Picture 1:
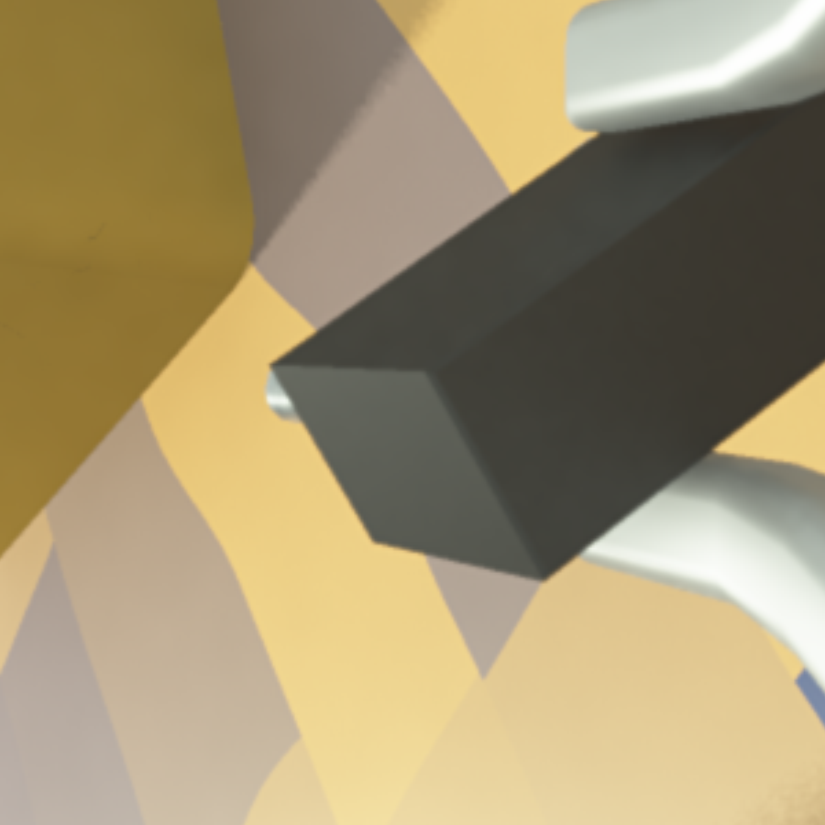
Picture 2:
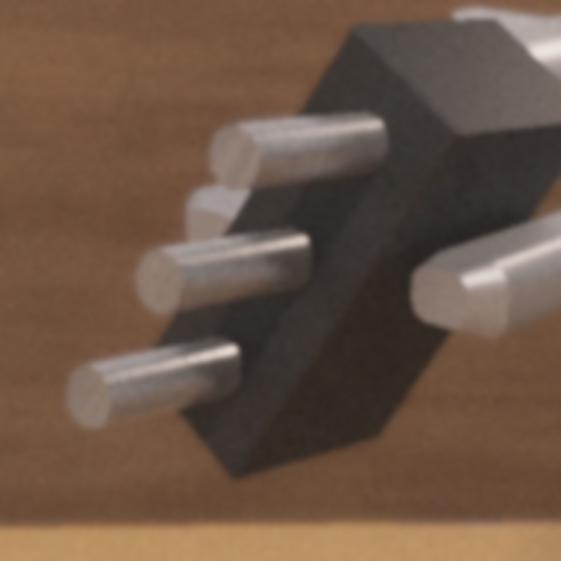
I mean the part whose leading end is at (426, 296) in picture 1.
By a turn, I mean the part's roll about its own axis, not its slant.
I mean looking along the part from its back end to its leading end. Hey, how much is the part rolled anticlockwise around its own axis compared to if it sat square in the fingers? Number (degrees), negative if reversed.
31.6
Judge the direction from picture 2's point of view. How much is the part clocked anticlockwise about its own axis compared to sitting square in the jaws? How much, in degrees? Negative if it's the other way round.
-31.6
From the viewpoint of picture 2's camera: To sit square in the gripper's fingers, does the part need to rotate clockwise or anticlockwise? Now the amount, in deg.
31.6° anticlockwise
